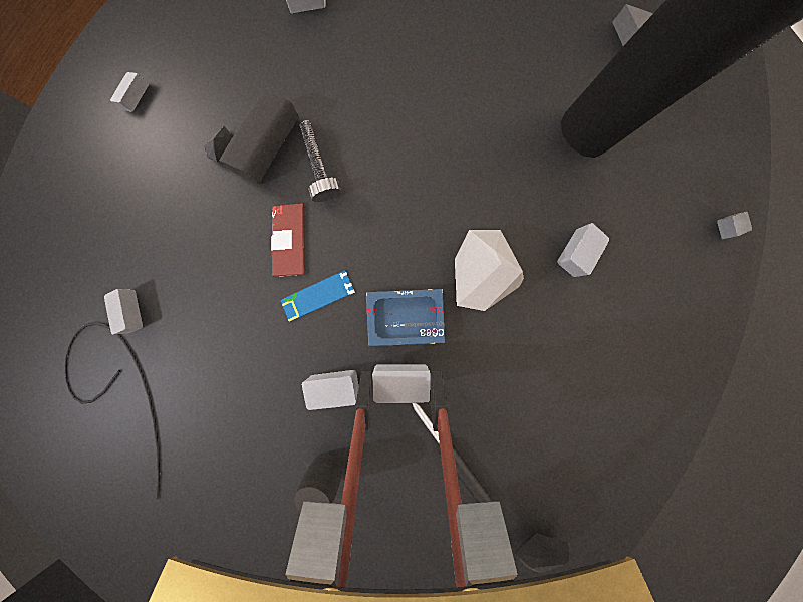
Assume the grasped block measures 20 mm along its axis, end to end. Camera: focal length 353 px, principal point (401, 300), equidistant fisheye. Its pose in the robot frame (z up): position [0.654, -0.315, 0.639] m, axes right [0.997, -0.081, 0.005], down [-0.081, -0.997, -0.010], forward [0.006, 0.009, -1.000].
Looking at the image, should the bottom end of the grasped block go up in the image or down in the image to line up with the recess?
up

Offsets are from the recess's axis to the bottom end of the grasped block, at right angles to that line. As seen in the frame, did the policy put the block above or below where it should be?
Below

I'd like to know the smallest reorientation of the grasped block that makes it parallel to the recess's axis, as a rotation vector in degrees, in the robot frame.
[0, 0, 0]

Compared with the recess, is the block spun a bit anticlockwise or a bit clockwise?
clockwise

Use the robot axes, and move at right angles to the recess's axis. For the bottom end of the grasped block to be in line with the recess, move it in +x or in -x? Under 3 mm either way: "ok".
+x

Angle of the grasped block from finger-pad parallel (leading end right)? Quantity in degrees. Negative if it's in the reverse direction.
-1

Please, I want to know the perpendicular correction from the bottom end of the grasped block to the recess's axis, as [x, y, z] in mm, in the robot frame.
[5.4, 35.1, 0.0]

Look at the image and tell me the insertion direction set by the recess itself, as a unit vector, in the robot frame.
[0.00, 0.00, -1.00]

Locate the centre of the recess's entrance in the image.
(405, 317)

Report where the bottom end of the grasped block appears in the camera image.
(401, 379)

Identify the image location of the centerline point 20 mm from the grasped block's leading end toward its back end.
(401, 387)

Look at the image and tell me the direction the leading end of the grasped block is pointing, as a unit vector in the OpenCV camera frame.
[-0.01, 0.01, 1.00]

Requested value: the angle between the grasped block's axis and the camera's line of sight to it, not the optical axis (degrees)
12°

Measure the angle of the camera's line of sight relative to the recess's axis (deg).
2°

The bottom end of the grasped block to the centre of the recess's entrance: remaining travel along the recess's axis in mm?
Hard to tell when looking along the axis: roughly 0 to 16 mm. A side view would help.

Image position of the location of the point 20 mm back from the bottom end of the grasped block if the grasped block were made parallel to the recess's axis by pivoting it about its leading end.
(401, 387)

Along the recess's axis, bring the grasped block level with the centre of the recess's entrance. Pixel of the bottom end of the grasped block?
(401, 378)

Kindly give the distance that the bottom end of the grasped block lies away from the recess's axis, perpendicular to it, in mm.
36 mm
